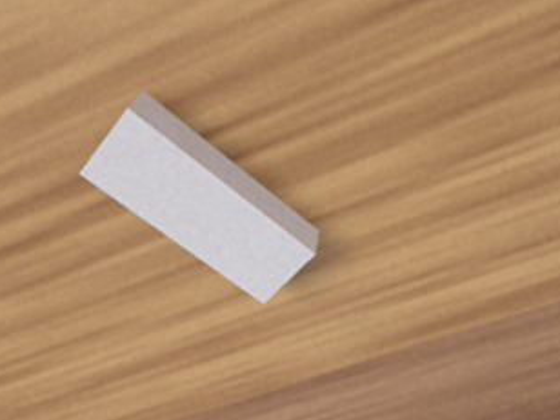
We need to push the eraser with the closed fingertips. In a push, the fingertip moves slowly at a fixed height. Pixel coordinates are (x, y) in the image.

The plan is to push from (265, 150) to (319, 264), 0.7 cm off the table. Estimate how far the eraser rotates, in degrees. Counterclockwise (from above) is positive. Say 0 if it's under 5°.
-16
